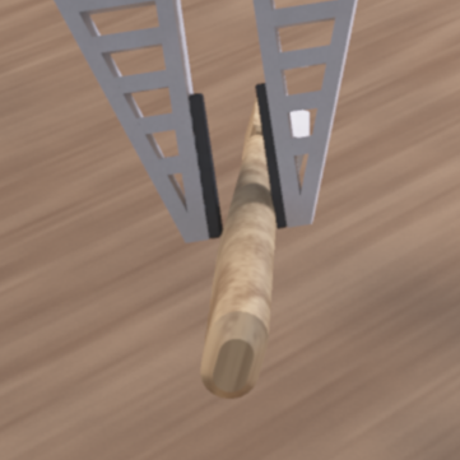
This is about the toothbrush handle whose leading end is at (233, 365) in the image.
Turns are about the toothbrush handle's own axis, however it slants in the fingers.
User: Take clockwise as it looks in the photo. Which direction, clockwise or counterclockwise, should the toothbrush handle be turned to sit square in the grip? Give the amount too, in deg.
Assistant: 24 degrees counterclockwise
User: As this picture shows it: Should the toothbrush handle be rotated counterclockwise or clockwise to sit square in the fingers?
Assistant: counterclockwise
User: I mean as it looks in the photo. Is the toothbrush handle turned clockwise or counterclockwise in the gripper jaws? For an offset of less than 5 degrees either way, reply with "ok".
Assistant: clockwise
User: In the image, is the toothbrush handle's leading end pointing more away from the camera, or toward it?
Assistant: toward
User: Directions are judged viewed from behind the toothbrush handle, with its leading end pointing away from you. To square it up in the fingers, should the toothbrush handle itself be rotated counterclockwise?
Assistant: no
